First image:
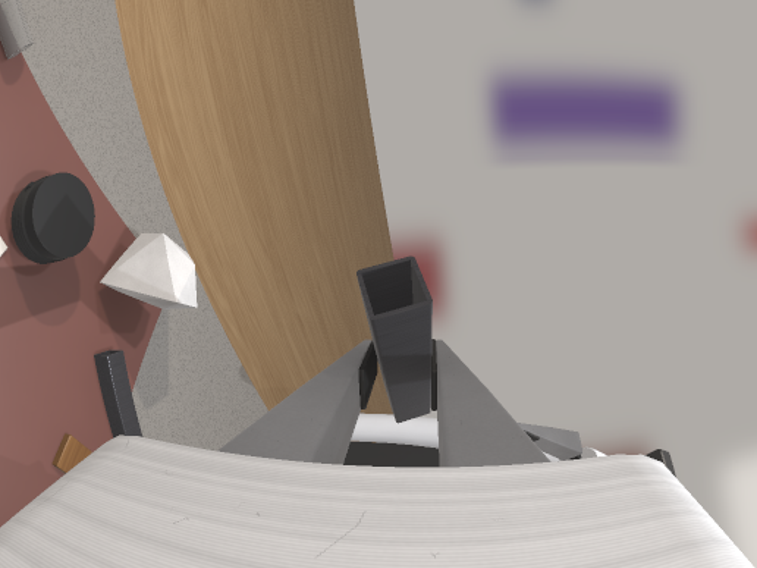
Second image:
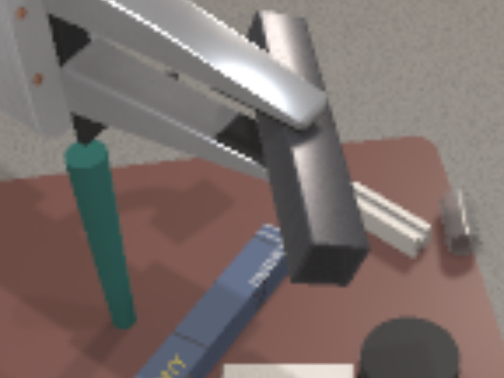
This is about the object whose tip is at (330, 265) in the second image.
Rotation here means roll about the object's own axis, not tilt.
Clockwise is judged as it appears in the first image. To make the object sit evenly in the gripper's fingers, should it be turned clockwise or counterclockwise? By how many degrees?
19 deg clockwise

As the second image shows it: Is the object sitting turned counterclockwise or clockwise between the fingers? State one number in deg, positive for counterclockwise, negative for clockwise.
-19

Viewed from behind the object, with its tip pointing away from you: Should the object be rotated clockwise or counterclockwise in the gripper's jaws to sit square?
clockwise
